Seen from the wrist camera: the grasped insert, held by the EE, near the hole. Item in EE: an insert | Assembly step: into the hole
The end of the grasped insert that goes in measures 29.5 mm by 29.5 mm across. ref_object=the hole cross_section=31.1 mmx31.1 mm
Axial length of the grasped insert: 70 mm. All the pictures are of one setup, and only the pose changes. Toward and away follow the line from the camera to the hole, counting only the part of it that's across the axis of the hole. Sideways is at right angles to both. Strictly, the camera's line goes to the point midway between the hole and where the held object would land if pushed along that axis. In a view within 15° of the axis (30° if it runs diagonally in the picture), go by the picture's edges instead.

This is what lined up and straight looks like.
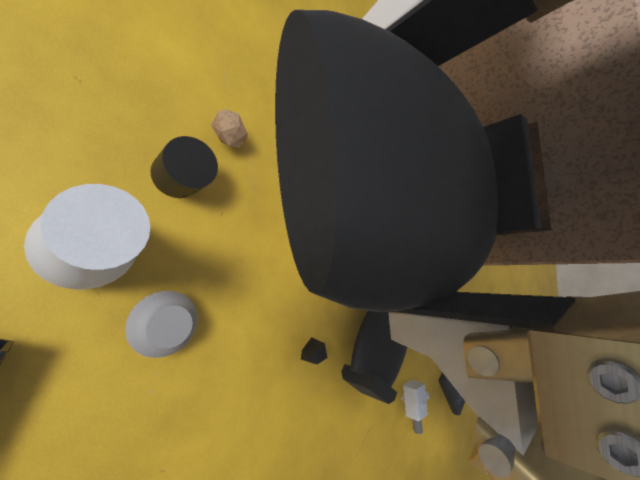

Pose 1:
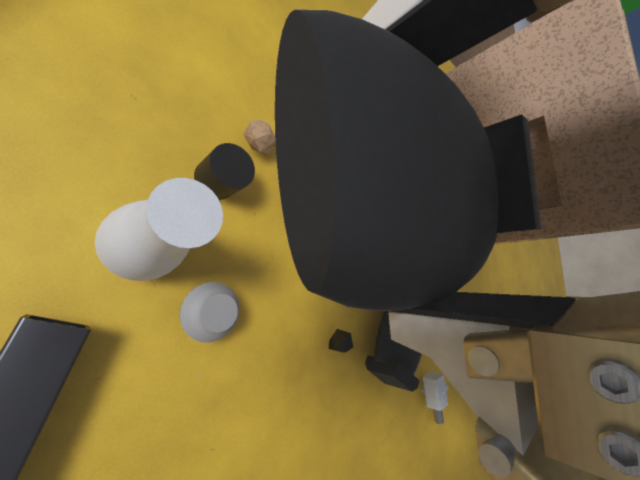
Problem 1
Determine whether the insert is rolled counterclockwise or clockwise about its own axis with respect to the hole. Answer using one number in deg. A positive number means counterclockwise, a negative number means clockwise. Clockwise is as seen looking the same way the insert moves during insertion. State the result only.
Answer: -3
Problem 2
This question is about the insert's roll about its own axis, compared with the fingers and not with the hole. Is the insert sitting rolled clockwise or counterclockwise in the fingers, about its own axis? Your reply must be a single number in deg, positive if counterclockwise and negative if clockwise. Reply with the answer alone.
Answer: 0
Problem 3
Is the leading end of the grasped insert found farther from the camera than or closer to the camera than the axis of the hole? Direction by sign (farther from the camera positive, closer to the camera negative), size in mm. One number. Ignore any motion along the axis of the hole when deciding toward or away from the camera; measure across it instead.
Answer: -4
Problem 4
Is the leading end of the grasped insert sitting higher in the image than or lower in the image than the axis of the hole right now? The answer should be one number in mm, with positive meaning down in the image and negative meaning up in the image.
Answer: 6
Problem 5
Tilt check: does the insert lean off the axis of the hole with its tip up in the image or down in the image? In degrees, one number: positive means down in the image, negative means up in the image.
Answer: 0
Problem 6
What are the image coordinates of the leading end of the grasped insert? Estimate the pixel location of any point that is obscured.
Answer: [481, 187]
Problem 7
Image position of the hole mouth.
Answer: [501, 174]
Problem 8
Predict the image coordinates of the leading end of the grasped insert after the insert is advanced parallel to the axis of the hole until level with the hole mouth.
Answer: [507, 192]
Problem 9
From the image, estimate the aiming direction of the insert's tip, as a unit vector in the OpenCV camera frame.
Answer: [0.75, -0.03, 0.67]
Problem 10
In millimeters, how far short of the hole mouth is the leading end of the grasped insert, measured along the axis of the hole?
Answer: 24 mm

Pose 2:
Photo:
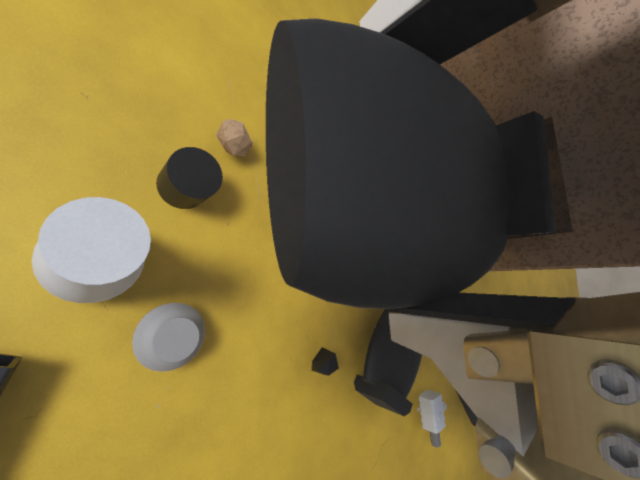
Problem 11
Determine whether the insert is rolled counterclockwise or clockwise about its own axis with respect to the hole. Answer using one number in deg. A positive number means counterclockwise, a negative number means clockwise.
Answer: -2
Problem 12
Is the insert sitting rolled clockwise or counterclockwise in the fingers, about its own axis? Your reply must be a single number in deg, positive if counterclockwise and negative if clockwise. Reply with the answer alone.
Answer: 0
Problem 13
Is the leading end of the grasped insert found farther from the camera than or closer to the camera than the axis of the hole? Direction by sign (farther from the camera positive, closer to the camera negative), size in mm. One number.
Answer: 0
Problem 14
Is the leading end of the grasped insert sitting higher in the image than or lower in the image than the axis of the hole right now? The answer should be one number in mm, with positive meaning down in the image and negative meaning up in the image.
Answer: 0
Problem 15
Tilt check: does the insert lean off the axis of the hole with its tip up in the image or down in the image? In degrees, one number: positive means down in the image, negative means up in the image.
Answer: 0
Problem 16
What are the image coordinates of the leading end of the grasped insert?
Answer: [495, 187]
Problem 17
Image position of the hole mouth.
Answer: [498, 188]
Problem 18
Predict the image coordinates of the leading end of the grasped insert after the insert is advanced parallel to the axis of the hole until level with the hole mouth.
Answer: [498, 188]
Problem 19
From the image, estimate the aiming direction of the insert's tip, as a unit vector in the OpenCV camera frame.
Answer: [0.82, -0.01, 0.57]
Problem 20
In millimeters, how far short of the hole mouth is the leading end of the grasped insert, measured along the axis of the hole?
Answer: 2 mm

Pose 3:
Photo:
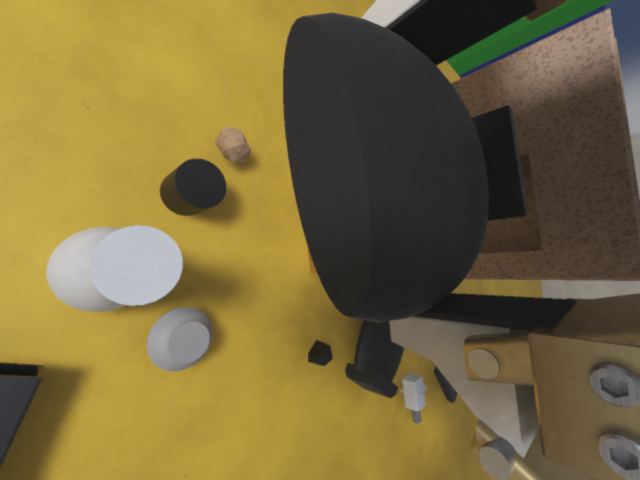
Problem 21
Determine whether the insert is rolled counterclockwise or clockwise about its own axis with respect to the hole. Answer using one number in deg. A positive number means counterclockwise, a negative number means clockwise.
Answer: 0
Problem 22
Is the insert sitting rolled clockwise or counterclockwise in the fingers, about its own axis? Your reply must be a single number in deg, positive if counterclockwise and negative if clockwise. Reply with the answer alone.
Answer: 0
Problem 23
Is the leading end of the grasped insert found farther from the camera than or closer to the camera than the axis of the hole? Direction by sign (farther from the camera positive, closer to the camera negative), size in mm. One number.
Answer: 2
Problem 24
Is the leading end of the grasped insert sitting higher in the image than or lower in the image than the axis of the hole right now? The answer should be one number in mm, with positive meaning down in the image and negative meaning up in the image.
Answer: -11
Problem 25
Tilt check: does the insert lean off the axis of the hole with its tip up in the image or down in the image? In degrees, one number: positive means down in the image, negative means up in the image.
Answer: -3
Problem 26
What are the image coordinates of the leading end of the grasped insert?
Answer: [468, 174]
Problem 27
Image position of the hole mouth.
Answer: [482, 209]
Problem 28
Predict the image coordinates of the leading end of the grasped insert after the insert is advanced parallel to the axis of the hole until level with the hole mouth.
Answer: [481, 177]
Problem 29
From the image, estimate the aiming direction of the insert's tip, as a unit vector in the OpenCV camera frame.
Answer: [0.66, -0.14, 0.74]
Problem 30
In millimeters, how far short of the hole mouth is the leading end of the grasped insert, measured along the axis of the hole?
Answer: 13 mm

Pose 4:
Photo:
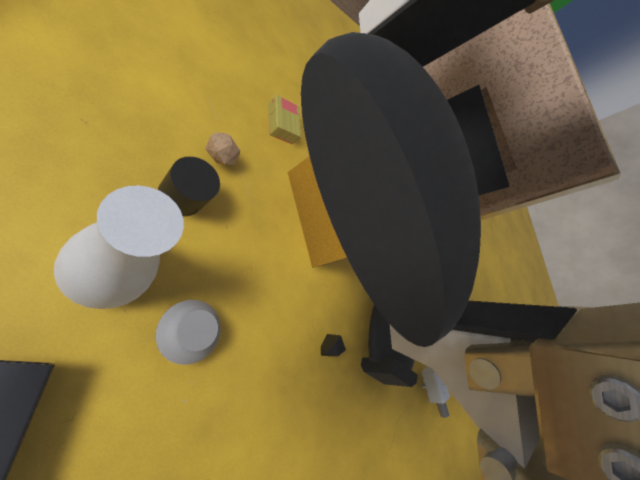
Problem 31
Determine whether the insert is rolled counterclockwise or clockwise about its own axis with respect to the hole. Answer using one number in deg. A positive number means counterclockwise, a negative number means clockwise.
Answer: -5
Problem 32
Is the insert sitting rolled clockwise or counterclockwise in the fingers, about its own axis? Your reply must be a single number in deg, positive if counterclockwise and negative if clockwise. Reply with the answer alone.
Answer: 8
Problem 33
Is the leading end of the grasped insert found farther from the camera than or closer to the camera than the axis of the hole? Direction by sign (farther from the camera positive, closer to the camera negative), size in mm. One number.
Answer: -4
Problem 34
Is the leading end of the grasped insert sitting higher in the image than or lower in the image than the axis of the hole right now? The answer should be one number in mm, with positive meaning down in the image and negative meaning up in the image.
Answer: 3
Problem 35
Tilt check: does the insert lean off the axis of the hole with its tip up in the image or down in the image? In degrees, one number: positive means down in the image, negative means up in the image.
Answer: -8
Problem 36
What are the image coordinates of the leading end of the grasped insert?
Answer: [445, 153]
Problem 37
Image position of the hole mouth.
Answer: [457, 148]
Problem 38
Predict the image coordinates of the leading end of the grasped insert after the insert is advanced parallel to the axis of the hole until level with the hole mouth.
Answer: [464, 158]
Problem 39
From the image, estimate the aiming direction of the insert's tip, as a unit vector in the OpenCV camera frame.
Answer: [0.47, -0.35, 0.81]
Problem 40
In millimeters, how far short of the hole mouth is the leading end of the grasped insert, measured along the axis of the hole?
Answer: 17 mm

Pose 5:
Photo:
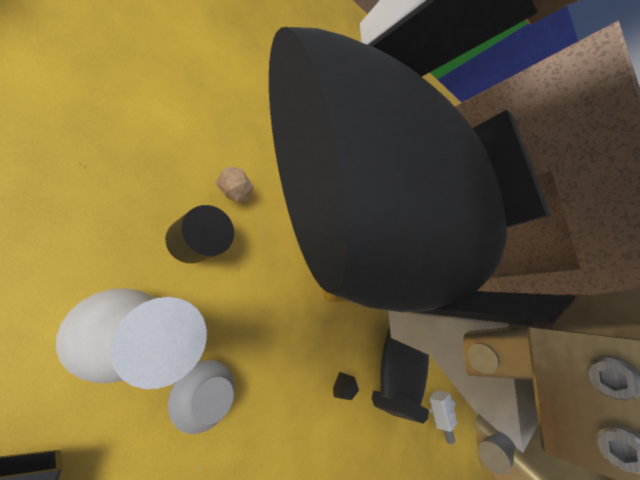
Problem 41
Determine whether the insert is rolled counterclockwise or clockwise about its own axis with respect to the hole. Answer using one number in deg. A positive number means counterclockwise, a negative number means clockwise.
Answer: 4
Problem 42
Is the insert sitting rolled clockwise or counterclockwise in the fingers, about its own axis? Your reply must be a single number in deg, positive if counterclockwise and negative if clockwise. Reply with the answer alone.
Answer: 11
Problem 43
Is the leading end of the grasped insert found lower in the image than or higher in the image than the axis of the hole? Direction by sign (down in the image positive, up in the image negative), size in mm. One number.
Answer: -15
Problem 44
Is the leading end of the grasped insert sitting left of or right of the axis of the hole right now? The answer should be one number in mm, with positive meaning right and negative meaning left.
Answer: -6
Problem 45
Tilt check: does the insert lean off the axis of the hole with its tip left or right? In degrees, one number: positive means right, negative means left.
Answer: 4
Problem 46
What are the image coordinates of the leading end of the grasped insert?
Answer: [481, 186]
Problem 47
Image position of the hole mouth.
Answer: [508, 230]
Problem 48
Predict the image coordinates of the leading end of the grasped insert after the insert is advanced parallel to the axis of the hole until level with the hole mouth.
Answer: [493, 186]
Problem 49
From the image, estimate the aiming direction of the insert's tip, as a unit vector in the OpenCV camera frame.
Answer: [0.74, -0.03, 0.67]
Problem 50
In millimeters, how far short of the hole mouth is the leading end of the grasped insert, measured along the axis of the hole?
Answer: Can't tell exactly when looking along the axis: about 4 to 17 mm. A side view would help.

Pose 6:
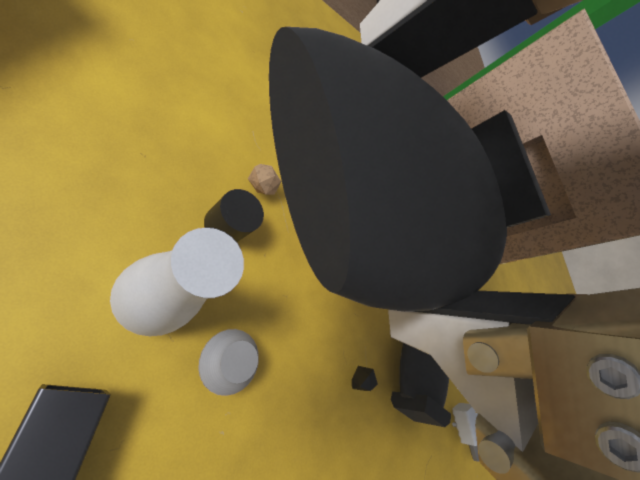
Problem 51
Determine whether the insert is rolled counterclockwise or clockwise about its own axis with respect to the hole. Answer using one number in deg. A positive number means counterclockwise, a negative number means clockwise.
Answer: 0
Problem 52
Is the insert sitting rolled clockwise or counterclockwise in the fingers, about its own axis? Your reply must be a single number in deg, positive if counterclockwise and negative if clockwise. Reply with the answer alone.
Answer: 11
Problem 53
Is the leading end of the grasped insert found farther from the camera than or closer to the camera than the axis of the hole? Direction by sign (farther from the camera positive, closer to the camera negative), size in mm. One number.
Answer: 0
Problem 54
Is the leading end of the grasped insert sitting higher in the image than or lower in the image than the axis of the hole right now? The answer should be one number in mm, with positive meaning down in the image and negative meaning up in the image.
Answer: 0
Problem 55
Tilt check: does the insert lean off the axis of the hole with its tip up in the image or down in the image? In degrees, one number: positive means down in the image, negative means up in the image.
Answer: 0
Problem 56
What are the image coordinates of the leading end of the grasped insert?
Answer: [480, 187]
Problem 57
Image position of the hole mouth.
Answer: [509, 192]
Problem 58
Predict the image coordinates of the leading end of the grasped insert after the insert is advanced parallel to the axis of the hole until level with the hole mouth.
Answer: [509, 193]
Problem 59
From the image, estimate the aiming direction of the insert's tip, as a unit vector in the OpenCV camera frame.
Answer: [0.74, -0.03, 0.68]
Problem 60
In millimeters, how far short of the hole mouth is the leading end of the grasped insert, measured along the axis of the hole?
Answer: 29 mm

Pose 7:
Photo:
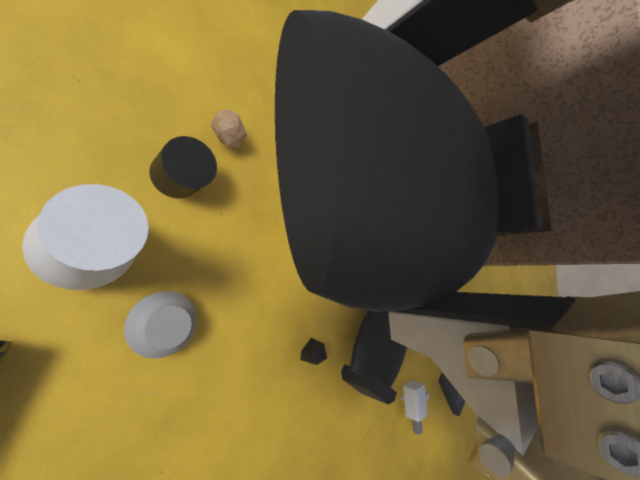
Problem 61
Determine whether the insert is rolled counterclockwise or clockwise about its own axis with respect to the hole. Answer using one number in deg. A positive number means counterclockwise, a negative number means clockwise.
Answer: 0
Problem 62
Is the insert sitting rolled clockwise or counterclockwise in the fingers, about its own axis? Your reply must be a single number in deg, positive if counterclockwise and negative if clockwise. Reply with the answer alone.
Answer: 0
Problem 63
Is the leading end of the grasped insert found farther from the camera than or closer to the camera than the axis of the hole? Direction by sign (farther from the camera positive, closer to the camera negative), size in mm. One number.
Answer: 0
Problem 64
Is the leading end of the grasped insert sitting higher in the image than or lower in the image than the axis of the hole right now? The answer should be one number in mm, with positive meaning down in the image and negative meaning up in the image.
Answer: 0
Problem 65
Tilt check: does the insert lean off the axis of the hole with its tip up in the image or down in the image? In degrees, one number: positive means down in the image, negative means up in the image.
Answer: 0
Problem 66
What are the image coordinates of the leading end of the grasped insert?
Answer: [481, 186]
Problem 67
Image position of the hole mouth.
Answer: [484, 187]
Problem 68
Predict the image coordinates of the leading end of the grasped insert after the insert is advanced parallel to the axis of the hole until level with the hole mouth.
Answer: [485, 187]
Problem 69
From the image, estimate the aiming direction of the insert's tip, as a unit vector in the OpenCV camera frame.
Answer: [0.75, -0.03, 0.67]
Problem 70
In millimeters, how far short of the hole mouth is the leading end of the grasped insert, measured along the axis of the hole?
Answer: 3 mm
